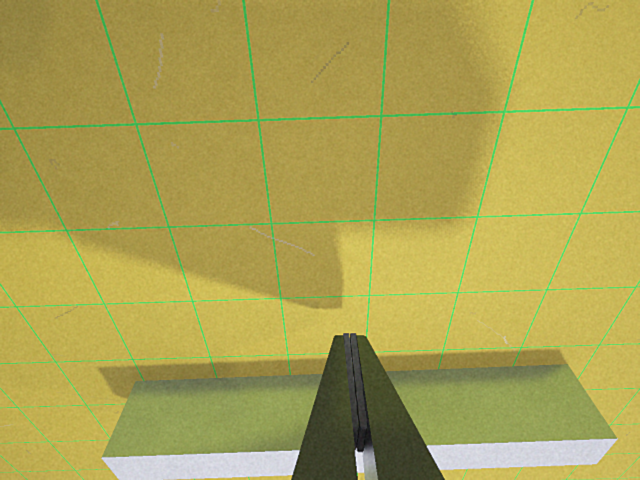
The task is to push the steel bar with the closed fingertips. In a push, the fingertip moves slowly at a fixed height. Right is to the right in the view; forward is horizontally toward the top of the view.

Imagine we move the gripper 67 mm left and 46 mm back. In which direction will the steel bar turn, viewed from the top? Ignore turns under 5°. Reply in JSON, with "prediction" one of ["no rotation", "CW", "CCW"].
{"prediction": "CCW"}

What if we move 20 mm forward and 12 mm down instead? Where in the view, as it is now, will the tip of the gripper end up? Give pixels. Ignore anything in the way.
(348, 263)

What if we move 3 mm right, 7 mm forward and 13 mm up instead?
(365, 370)
